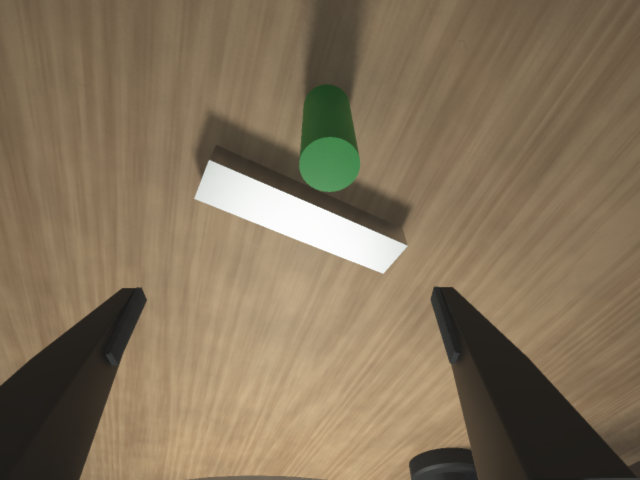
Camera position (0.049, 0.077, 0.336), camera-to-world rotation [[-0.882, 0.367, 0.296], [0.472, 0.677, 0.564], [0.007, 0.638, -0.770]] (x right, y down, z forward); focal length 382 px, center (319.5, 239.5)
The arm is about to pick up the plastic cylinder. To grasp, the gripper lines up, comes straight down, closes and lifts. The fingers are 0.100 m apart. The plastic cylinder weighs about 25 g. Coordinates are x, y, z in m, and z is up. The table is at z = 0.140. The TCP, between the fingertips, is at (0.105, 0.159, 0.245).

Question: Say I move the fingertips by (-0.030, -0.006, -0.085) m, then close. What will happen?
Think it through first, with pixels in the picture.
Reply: Open fingertips: (242, 136) and (447, 136)
Their height above the table: 0.020 m
Way in: clear.
The fingers overlap it by 0.042 m from their tips.
Width at the pads: 0.022 m
Once gripped, the pads press on it about 20° from head-on.
Weight: about 25 g
Center of mass: (327, 133), 0.007 m horizontally from the middle of where it's gripped
The pads can hold that.
Answer: It's held firmly, and lifts cleanly.

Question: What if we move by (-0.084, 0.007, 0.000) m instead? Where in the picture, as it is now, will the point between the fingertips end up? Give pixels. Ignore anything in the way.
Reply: (545, 214)

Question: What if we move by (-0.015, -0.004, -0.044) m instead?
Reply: (320, 198)
